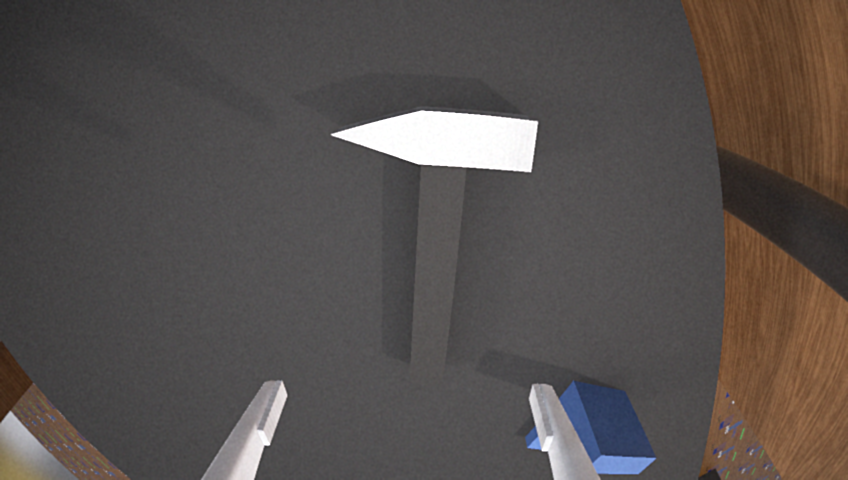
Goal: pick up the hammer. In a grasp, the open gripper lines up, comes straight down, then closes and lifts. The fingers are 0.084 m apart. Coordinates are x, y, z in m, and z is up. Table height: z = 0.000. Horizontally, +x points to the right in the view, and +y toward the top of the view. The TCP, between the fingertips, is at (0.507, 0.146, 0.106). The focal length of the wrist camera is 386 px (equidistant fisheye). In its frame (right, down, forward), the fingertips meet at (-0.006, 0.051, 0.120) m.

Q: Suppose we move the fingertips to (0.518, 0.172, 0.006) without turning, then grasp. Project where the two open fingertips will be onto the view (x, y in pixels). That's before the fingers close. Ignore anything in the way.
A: (356, 210) and (515, 210)

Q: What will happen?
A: It's held firmly, and lifts cleanly.
